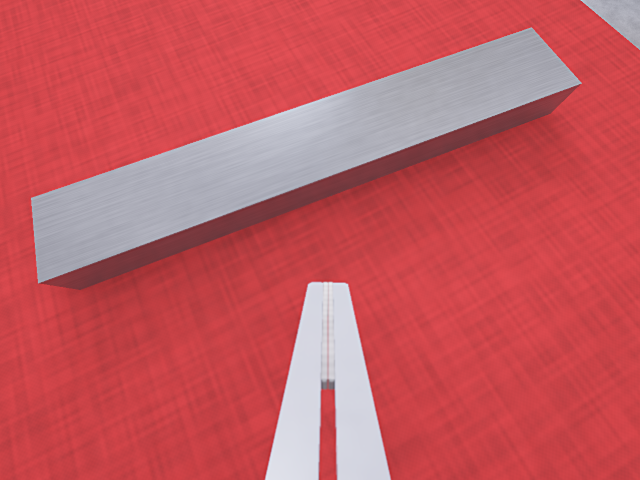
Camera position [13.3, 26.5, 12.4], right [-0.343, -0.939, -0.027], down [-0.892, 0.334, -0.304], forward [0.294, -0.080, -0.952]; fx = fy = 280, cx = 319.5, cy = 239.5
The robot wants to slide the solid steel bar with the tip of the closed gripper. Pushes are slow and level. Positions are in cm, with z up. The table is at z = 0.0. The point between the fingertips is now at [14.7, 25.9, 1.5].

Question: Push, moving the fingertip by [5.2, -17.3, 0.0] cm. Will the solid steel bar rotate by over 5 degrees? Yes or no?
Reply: No

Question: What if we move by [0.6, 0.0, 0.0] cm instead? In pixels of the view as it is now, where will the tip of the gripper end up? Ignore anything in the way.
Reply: [322, 270]

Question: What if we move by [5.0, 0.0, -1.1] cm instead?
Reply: [291, 191]

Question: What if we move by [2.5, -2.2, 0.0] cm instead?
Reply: [357, 211]

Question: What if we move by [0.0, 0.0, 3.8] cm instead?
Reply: [328, 264]

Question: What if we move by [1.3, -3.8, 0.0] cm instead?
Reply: [403, 224]
